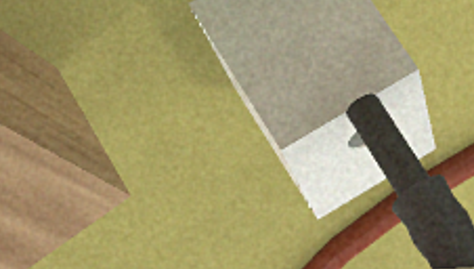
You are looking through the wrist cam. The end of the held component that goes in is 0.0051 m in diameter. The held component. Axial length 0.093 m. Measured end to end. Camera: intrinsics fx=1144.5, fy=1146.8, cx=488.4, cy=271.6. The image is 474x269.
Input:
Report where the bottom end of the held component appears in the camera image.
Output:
(361, 105)
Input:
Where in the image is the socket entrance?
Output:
(364, 137)
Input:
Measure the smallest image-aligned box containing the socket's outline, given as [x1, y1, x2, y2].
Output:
[348, 124, 380, 149]
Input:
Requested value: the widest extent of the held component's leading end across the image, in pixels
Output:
36
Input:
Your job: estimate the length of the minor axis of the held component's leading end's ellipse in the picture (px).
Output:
15
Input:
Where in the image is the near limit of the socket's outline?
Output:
(360, 130)
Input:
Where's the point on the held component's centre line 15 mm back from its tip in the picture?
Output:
(416, 190)
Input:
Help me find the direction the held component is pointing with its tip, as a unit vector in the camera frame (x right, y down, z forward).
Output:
[-0.53, -0.81, 0.25]
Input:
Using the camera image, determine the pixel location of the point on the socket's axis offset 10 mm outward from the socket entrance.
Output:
(399, 189)
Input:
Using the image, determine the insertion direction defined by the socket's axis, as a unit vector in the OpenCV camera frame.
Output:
[-0.54, -0.80, 0.28]
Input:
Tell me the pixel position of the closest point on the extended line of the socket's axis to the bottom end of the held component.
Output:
(365, 138)
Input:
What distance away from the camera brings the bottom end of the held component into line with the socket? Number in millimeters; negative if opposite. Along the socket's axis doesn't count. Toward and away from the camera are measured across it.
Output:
9.8
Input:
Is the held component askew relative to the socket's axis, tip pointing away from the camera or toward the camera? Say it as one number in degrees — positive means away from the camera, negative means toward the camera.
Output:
-2
